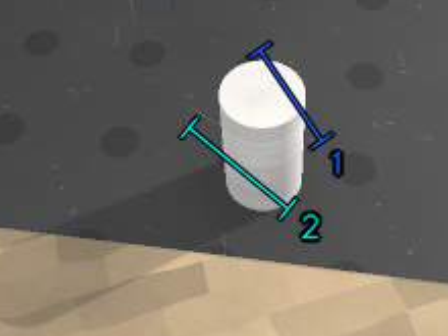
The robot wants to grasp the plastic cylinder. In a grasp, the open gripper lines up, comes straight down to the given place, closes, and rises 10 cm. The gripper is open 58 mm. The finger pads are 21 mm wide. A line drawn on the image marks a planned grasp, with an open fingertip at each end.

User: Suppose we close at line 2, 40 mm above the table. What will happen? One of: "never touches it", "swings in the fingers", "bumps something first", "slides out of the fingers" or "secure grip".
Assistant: slides out of the fingers
